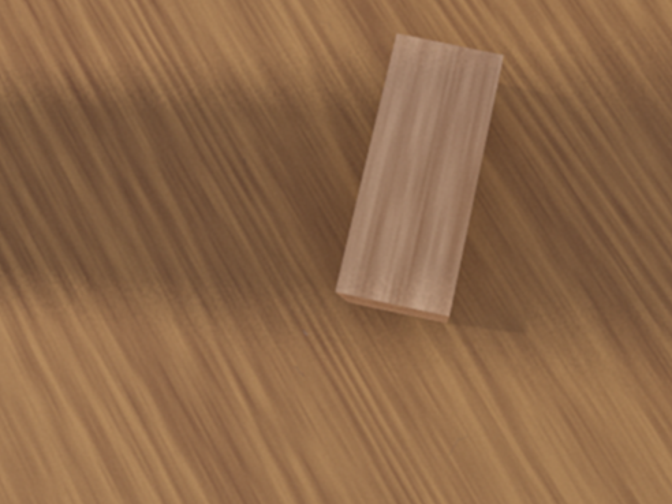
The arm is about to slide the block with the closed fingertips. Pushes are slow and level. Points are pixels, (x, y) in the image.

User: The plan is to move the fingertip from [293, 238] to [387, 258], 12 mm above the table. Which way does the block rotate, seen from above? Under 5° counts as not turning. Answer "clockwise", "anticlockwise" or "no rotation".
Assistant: anticlockwise
